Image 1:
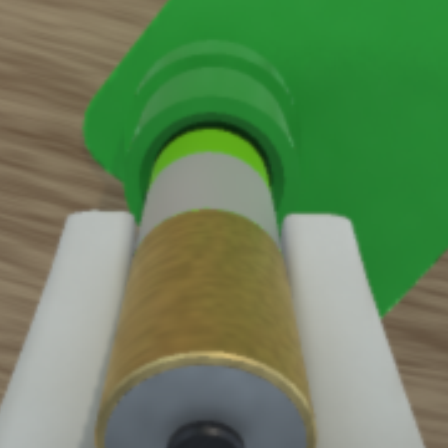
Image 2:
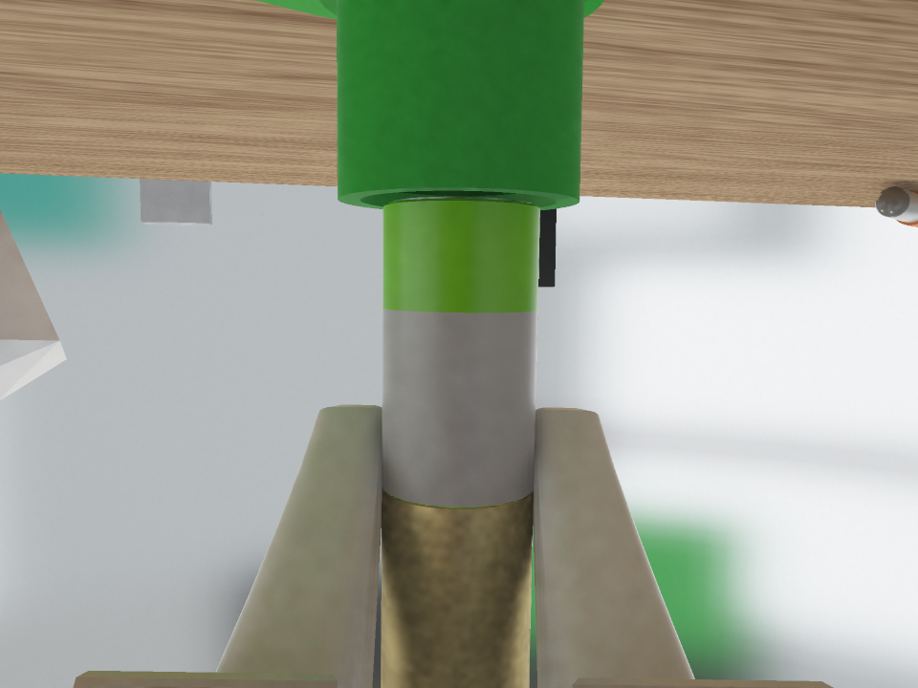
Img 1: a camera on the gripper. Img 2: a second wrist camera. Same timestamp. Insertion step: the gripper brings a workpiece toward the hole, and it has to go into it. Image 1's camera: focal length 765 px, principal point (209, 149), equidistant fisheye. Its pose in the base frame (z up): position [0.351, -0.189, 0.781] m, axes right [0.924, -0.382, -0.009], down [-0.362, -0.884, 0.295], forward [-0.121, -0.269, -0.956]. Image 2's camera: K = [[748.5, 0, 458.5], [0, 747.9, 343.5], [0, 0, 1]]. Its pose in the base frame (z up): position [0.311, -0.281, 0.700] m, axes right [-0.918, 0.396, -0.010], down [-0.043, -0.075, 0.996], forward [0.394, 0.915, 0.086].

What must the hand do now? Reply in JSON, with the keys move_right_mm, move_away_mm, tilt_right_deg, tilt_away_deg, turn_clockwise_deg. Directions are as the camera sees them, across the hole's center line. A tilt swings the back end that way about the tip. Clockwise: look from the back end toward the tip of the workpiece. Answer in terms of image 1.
{"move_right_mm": 0.3, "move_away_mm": -0.2, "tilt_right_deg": 0, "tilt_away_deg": 0, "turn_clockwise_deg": 0}
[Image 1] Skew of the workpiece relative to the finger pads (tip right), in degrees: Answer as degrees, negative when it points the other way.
0
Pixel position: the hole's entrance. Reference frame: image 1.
(211, 183)
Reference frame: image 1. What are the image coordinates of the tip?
(209, 184)
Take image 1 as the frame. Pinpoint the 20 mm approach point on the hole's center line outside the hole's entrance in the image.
(210, 251)
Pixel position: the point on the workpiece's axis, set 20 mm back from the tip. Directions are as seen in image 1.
(208, 253)
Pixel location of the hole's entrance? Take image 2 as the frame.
(458, 202)
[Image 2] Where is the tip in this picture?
(461, 204)
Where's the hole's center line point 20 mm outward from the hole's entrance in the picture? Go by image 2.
(456, 417)
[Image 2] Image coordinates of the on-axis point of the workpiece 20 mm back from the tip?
(458, 420)
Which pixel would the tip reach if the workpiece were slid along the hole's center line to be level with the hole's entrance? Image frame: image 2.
(461, 202)
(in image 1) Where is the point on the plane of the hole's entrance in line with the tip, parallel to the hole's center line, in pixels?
(209, 184)
